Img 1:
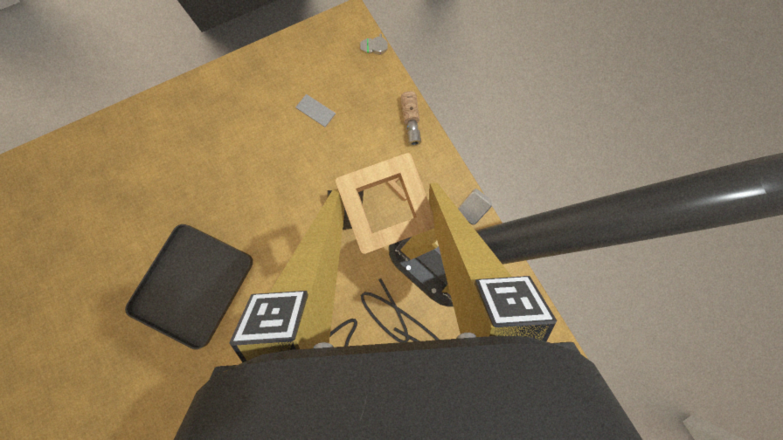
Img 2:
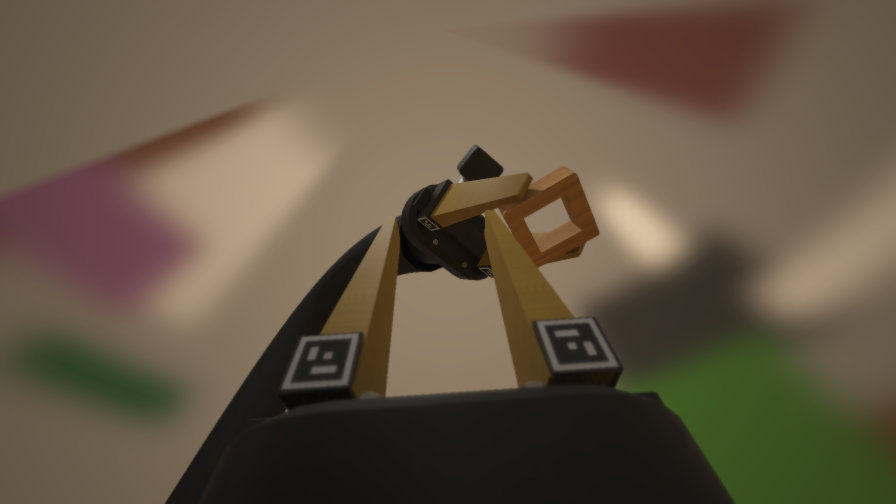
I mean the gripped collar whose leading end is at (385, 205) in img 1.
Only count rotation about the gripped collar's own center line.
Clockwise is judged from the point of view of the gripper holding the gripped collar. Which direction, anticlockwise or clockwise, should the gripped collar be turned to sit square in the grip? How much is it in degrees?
16° clockwise
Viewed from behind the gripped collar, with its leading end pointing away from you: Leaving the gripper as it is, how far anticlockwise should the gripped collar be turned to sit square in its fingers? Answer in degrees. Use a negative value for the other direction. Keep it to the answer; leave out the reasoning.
-16
